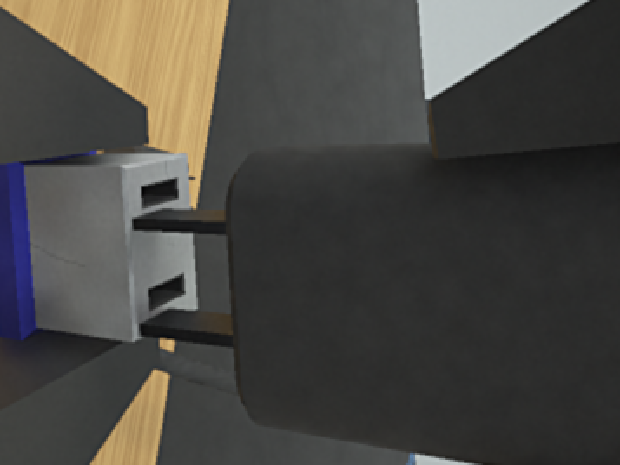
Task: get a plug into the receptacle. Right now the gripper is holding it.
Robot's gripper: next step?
Swing the plug's back end 2° nearer to the camera, pivoting on its tip. Move the plug 3.6 mm toward the top of the picture and 2.7 mm further from the camera. Then push it straight in.

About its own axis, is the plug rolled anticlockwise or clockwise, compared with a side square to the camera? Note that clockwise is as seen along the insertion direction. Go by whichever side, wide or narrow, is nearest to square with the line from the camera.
anticlockwise

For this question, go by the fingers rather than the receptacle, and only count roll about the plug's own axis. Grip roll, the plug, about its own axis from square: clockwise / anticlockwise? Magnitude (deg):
0°
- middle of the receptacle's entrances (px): (163, 242)
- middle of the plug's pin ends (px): (149, 270)
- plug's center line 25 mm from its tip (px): (340, 285)
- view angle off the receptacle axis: 53°
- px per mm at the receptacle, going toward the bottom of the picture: 8.0
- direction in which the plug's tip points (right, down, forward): [-0.89, 0.03, 0.45]

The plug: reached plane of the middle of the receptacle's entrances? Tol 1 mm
yes
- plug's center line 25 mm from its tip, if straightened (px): (336, 287)
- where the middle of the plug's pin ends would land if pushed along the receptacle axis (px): (147, 270)
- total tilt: 2°
